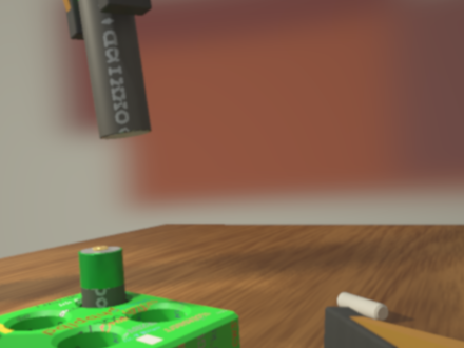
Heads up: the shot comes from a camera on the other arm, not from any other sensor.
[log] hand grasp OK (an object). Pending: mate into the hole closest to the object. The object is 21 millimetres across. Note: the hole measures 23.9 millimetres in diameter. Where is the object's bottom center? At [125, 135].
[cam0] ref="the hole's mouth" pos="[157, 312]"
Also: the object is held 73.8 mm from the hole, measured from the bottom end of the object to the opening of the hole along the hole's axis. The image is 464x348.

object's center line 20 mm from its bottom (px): [118, 85]
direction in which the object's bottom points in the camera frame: [0.15, 0.99, 0.06]
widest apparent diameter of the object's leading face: 52 px
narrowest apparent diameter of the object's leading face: 6 px
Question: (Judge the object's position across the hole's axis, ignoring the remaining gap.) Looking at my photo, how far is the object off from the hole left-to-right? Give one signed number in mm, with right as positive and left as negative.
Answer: -8 mm
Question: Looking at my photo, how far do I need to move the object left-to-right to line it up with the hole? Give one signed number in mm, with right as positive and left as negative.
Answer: +8 mm
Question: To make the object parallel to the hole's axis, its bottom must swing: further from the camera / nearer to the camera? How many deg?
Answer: 0 degrees
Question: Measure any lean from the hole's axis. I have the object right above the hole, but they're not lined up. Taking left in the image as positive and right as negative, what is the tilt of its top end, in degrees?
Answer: 5°
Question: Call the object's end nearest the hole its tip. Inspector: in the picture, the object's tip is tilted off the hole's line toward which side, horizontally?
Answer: Right
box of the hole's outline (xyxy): [129, 304, 186, 321]
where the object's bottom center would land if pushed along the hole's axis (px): [138, 317]
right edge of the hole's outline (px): [186, 310]
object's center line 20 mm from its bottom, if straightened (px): [122, 84]
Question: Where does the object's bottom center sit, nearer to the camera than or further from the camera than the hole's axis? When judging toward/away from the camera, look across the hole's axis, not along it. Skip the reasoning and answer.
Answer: nearer
